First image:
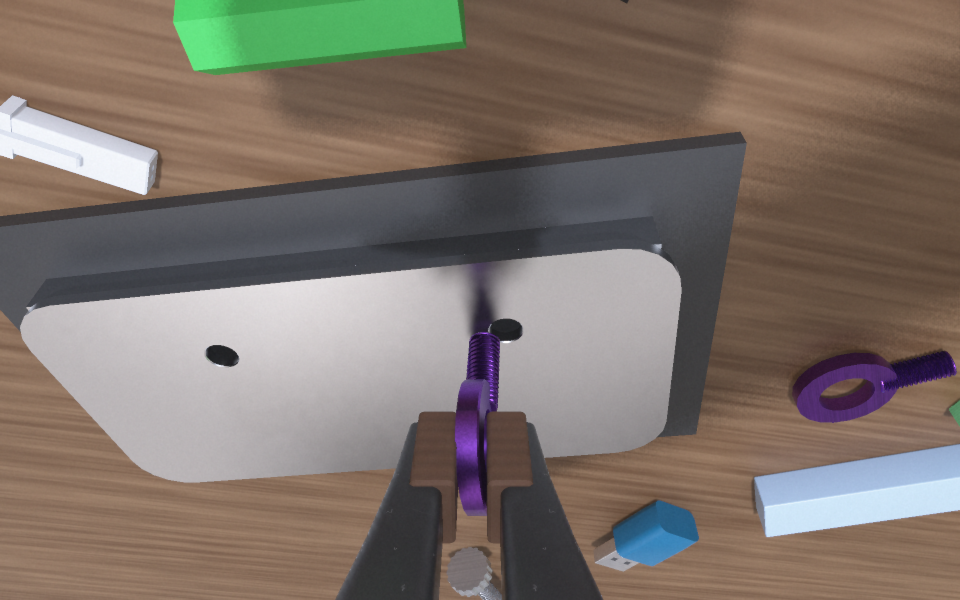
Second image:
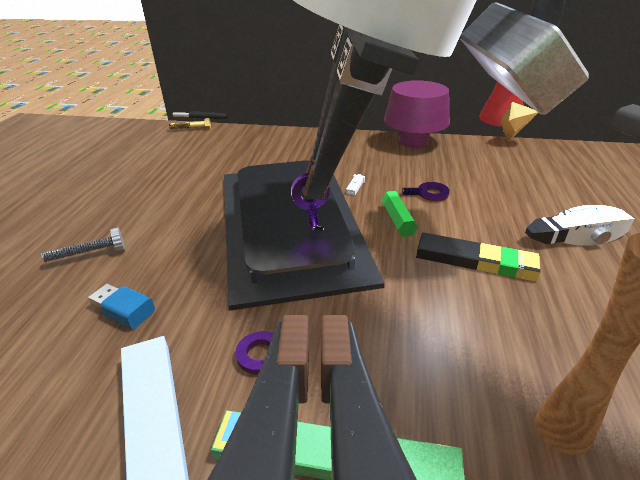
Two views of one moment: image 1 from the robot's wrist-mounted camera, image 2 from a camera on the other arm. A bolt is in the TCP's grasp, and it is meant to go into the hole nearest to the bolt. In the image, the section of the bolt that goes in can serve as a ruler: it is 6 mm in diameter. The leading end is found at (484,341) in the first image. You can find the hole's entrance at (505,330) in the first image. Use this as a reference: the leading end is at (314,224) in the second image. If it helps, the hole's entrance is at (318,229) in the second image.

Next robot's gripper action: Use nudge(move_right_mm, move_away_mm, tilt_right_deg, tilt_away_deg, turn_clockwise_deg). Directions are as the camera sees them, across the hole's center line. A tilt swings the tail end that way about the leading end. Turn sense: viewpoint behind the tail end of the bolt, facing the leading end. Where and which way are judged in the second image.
nudge(2.3, -3.9, 4, -3, 0)
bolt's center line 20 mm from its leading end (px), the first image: (479,435)
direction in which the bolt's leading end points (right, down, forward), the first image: [0.05, -0.74, 0.67]
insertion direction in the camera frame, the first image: [0.00, -0.69, 0.72]
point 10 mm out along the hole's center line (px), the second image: (317,214)
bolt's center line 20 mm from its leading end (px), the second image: (310,194)
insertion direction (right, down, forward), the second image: [0.01, 0.80, 0.59]
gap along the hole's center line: 1 mm
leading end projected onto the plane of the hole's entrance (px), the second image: (314,225)
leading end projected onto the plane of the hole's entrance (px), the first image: (484,338)
